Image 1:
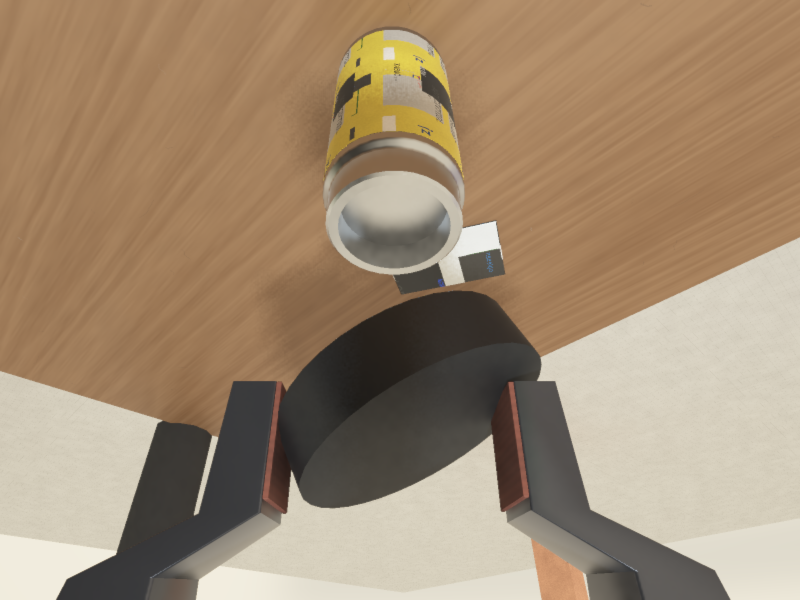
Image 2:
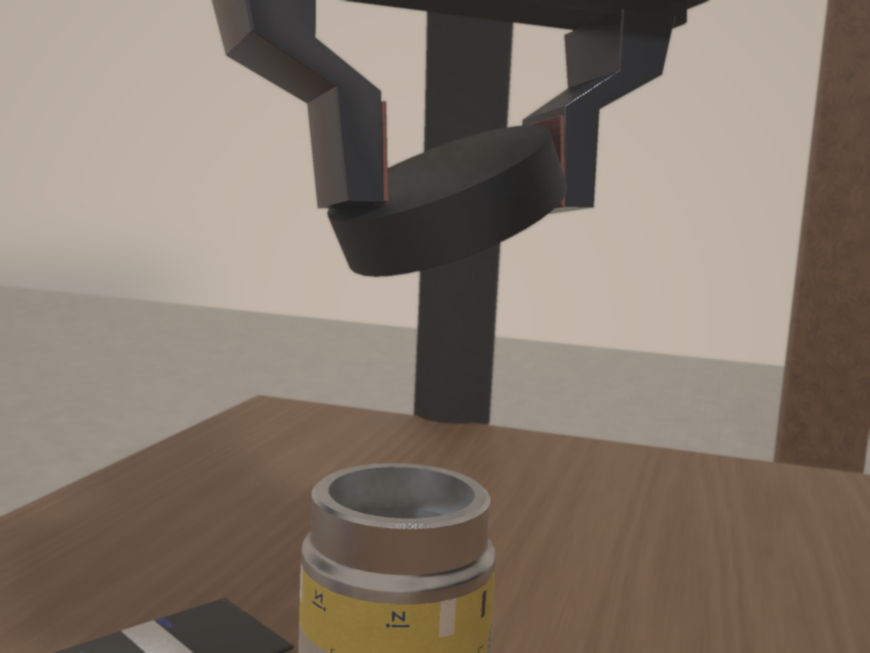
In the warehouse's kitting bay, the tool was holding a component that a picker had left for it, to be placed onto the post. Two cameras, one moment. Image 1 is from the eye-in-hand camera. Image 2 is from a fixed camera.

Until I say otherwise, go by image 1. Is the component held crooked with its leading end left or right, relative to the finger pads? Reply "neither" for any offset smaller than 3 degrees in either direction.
Left
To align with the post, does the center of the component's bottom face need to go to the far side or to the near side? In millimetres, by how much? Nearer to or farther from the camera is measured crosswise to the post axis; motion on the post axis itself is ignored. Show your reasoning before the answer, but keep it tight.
Image 1: leading end at (398, 380), post at (394, 230)
Image 2: leading end at (456, 224), post at (401, 490)
Let g be the gap along the axis, d the offset away from image 1's camera, and s the offset to the right in image 1
s ≈ 0.5 mm
In image 1 it looks 32.6 mm out along the axis: 0.67 g + 0.74 d = 32.6
In image 2 it looks 62.3 mm out along the axis: 0.94 g + 0.31 d - 0.15 s = 62.3
Solving: g = 73.9 mm, d = -22.8 mm
Answer: 22.8 mm to the far side
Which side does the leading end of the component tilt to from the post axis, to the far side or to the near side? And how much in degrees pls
0 degrees
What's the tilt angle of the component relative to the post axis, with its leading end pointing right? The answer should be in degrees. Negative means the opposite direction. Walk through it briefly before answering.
Leading end at (398, 380)
10 mm back along its center line: (420, 418)
If it were straight, that would be at (399, 423)
The difference has a component of 21.2 px right
At about 4.85 px/mm, that's 21.2 / 4.85 = 4.4 mm
Its rear end leans asin(4.4 / 10) = 26° that way, so its leading end points left
Answer: -26
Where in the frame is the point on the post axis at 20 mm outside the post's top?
(395, 271)
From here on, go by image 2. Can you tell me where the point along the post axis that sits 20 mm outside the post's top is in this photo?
(404, 419)
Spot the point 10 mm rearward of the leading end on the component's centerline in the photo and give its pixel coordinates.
(441, 185)
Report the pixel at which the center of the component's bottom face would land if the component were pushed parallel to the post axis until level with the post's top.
(440, 522)
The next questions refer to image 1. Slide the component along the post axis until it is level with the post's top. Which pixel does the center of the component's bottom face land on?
(395, 174)
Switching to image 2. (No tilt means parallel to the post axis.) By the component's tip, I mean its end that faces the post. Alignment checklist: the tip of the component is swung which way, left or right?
right
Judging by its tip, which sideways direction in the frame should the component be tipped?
Left
